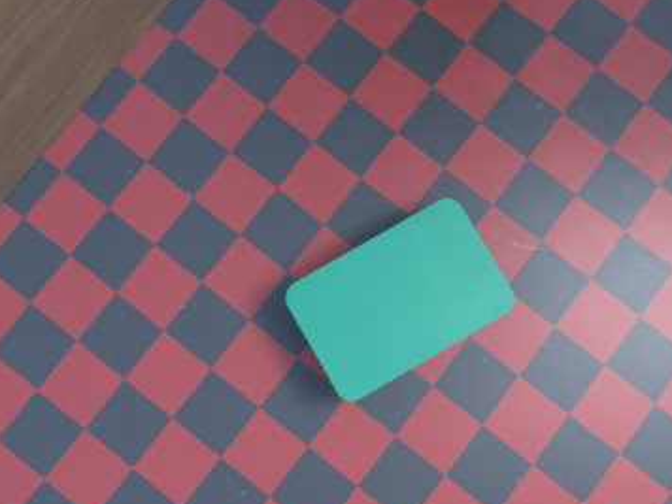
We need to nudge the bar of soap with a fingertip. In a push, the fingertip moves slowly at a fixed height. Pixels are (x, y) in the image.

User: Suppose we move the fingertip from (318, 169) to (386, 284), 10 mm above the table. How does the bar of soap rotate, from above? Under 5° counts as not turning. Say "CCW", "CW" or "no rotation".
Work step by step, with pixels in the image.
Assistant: In the image, it goes mostly down.
The center of mass is at (396, 299).
The push's line passes through the center of mass.
Pushing down, through the center of mass, slides it with almost no turn.
Answer: no rotation
